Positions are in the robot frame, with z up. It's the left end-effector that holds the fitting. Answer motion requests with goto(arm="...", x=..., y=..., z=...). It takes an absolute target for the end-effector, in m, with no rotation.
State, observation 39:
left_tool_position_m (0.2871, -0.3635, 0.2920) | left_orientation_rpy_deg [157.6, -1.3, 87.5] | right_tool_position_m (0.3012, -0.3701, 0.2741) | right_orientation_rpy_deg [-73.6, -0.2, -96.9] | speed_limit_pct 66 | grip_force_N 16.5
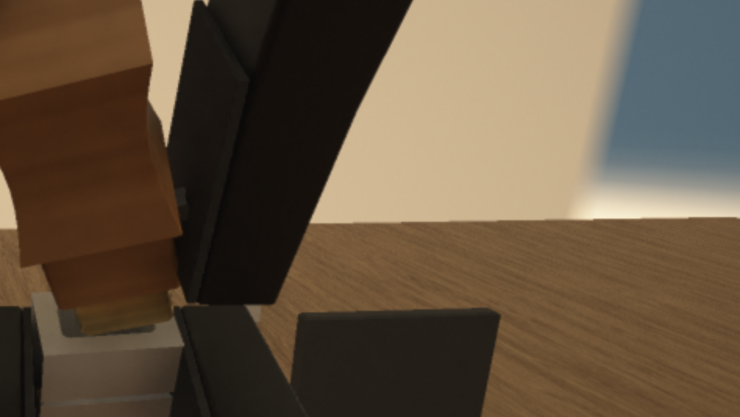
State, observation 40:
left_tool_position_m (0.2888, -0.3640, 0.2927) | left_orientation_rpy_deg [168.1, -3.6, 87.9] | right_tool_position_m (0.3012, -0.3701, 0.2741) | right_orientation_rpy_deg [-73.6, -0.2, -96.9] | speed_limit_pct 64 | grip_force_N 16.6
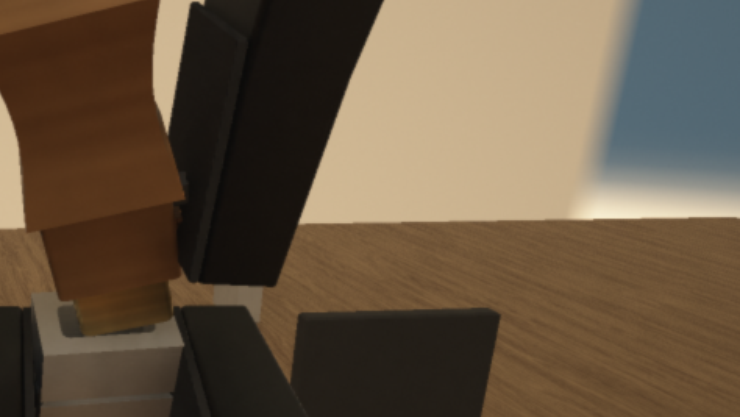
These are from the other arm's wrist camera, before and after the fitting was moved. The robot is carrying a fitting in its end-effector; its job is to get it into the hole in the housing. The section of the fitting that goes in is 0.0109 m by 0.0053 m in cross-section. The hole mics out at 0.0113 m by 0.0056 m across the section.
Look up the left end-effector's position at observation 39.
(0.2871, -0.3635, 0.2920)

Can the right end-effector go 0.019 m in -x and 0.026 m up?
goto(arm="right", x=0.2822, y=-0.3701, z=0.3001)

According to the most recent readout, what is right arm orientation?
[-73.6, -0.2, -96.9]
